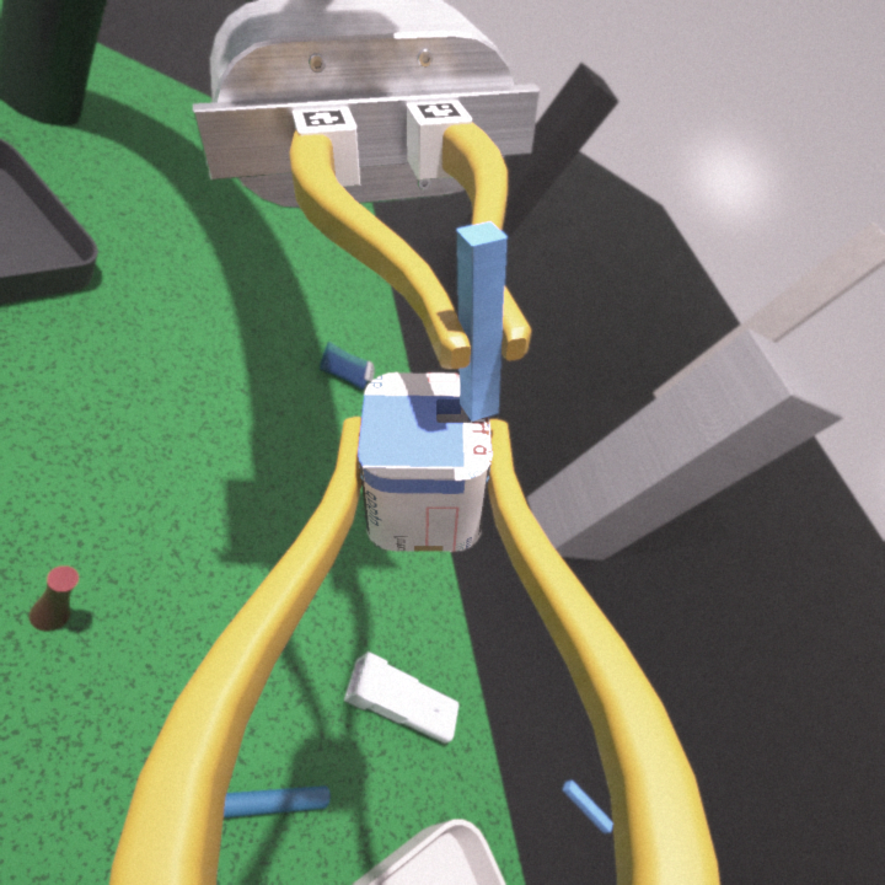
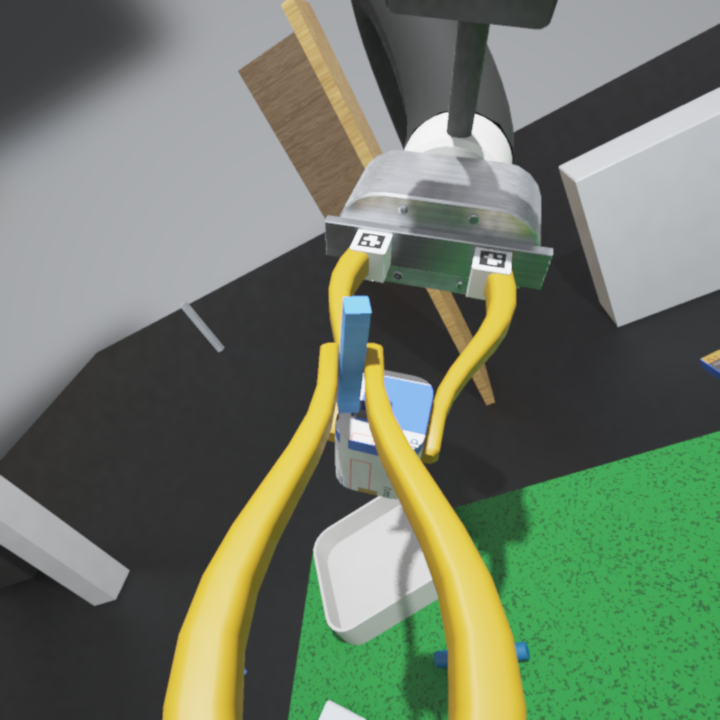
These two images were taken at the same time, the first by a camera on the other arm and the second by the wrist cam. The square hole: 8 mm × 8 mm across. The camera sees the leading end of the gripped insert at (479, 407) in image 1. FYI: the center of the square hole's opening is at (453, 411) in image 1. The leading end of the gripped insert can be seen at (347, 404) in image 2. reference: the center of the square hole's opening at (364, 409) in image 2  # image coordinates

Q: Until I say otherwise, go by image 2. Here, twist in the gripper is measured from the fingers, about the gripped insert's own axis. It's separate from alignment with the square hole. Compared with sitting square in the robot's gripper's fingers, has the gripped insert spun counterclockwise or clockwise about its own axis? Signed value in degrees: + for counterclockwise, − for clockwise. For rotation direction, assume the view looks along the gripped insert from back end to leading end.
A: 7
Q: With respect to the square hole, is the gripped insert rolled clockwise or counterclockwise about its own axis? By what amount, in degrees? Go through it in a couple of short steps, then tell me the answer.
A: Across its leading end, its midline runs from (337, 405) to (357, 404)
Matched to the square hole, that would run from (337, 401) to (357, 407)
So it's rolled about 22° counterclockwise
=> 22° counterclockwise
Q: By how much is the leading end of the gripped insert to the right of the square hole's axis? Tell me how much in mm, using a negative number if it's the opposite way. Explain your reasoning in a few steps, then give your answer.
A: Leading end at (347, 404), square hole at (364, 409)
Gap along the axis ≈ 1.0 mm
Pushed straight in, it lands at (347, 406)
Its miss has a component of 17.4 px left
Scale that way ≈ 2.96 px/mm
Offset = 17.4 / 2.96 = 5.9 mm
=> -5.9
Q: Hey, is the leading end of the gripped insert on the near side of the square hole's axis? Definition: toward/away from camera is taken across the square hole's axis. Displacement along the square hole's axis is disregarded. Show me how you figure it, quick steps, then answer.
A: Image 2: leading end at (347, 404), square hole at (364, 409)
Image 1: leading end at (479, 407), square hole at (453, 411)
Let g be the gap along the axis, d the offset away from image 2's camera, and s the offset to the right in image 2
s ≈ -5.9 mm
In image 2 it looks 1.5 mm out along the axis: 0.65 g + 0.76 d + 0.02 s = 1.5
In image 1 it looks 1.2 mm out along the axis: 0.71 g - 0.67 d - 0.21 s = 1.2
Solving: g = 1.1 mm, d = 1.2 mm
=> No
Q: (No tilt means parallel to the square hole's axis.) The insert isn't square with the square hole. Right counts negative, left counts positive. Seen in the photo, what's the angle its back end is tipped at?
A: -3°
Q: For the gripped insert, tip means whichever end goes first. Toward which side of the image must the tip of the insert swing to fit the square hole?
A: Right
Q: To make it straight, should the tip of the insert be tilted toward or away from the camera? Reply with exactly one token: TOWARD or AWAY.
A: TOWARD
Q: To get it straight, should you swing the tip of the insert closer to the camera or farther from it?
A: closer
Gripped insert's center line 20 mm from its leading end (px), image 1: (480, 338)
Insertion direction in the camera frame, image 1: [-0.03, 0.67, 0.74]
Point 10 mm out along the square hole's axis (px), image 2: (365, 389)
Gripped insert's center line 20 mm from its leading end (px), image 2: (351, 363)
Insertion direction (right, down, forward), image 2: [-0.02, 0.73, 0.69]
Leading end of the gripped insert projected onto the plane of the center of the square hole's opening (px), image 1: (478, 410)
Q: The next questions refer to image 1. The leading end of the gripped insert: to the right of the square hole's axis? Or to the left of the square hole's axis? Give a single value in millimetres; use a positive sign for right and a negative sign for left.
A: 6.0
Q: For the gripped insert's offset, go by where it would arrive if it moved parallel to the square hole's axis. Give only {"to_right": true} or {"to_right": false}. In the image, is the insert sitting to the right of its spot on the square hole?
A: {"to_right": true}
